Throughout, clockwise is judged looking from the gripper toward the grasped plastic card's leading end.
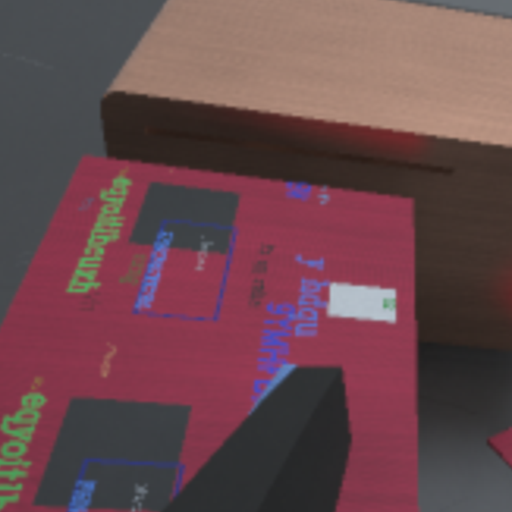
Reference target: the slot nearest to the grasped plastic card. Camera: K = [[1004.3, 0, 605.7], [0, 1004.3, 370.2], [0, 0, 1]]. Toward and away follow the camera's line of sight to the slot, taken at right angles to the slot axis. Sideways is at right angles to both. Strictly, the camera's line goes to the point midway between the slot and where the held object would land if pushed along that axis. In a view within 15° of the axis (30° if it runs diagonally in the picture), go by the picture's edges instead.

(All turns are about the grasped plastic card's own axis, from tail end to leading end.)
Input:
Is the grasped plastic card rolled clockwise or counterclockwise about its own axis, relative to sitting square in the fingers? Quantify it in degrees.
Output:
14.2° clockwise

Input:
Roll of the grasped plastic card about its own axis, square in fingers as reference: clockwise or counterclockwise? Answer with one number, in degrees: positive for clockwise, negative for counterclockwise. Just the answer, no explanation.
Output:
14.2

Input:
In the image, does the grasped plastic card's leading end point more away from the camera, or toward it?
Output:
Away
